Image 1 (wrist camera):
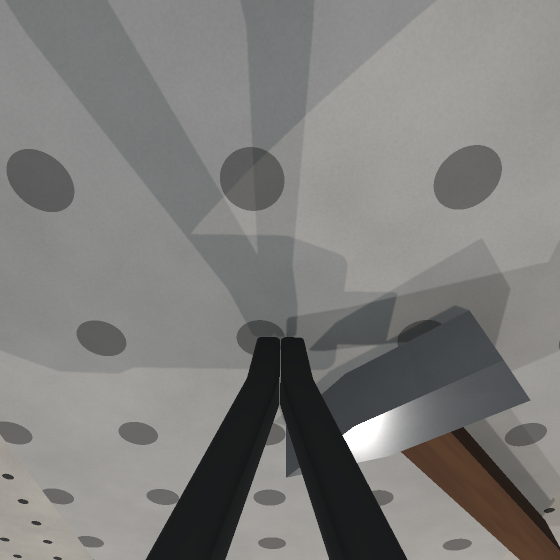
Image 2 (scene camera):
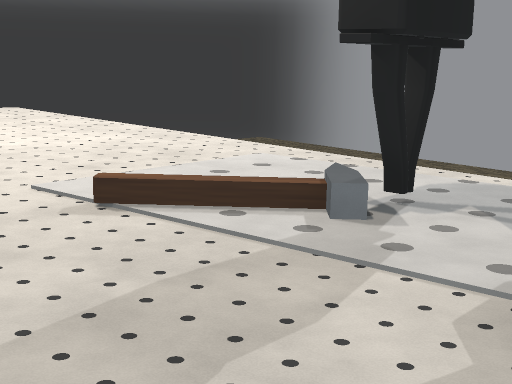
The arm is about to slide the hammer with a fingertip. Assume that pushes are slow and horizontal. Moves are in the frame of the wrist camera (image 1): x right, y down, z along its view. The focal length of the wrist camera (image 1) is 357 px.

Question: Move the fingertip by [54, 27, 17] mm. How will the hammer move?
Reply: It slides, and turns counterclockwise by about 25° (seen from above).

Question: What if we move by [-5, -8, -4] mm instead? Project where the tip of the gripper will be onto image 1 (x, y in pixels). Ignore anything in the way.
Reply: [265, 332]

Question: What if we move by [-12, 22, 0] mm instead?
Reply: [245, 417]

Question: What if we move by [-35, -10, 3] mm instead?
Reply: [180, 323]

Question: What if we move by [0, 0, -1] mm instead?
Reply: [280, 355]

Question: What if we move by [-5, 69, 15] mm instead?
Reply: [267, 524]
